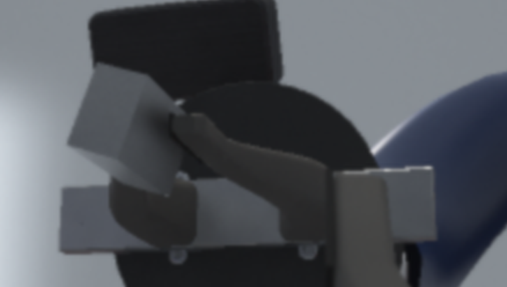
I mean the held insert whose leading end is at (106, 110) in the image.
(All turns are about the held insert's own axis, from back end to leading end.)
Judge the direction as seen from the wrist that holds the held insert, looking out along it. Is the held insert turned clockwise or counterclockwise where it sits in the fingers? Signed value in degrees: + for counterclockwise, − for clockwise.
19

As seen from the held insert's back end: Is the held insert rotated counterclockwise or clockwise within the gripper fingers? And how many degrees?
19° counterclockwise

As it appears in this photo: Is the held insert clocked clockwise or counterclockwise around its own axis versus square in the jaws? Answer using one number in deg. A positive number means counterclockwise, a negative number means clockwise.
-19
